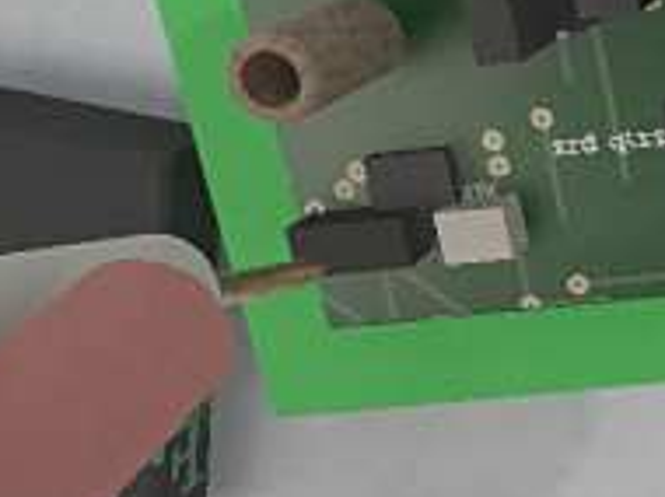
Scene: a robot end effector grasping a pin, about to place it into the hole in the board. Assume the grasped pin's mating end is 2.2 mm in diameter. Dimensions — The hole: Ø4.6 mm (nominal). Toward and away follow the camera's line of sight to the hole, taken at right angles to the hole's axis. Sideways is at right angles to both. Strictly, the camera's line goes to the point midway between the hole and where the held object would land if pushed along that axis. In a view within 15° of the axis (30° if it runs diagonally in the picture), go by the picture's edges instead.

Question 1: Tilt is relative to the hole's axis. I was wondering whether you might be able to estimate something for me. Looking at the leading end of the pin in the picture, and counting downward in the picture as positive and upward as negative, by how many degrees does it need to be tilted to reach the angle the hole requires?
-16°
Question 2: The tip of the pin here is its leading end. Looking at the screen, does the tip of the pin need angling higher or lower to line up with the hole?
Higher
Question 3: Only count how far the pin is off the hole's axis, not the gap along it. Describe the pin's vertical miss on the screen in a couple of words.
Too far down
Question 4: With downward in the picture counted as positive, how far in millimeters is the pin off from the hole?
+14 mm
